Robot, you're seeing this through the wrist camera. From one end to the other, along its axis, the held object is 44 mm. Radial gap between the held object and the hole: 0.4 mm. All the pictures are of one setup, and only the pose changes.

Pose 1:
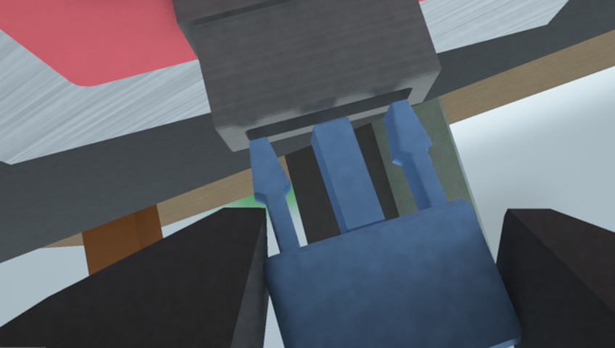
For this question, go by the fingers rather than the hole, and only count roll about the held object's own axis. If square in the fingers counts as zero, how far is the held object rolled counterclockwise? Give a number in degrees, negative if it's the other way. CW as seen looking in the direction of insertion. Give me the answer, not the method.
-4
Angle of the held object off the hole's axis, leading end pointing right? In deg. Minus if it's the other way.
-3
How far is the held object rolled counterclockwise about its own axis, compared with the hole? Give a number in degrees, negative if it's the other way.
-6
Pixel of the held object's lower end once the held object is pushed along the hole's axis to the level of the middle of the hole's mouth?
x=321, y=105
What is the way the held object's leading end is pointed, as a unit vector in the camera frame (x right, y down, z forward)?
[-0.30, -0.92, 0.27]

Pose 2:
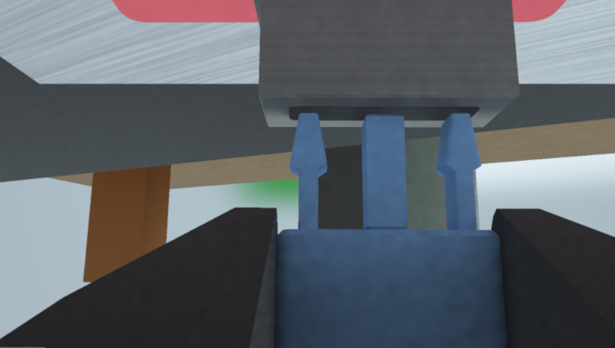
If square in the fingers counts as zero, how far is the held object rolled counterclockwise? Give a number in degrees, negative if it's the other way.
0
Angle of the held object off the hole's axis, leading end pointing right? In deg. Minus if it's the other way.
0
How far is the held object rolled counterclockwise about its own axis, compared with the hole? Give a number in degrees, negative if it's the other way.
0
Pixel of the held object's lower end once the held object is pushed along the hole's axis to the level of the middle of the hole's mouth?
x=381, y=113
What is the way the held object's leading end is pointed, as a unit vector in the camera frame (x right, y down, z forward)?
[0.00, -0.98, 0.20]

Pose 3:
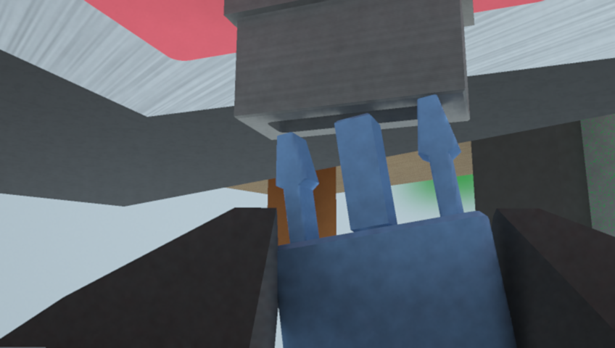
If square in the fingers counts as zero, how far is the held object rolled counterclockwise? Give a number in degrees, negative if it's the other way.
22
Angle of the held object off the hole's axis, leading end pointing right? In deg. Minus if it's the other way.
-8
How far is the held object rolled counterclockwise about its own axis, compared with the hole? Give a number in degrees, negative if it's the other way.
2
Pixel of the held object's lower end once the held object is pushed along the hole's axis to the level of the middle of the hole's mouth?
x=357, y=109
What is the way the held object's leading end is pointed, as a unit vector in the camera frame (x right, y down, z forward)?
[-0.13, -0.96, 0.24]

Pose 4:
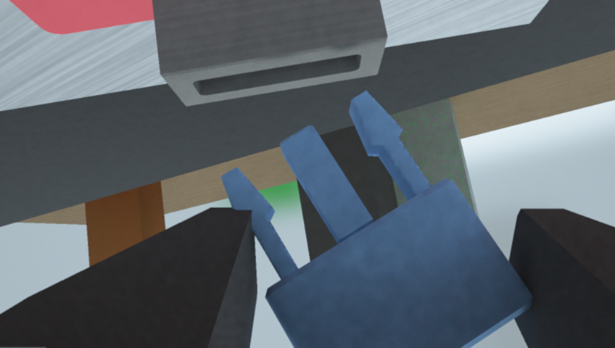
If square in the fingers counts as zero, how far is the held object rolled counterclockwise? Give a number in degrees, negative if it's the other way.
0
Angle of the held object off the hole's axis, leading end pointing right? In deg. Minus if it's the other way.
-22
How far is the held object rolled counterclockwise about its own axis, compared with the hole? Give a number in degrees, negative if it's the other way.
-1
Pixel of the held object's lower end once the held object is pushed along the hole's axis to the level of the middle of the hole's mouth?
x=282, y=57
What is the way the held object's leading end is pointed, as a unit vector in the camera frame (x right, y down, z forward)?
[-0.52, -0.83, 0.19]
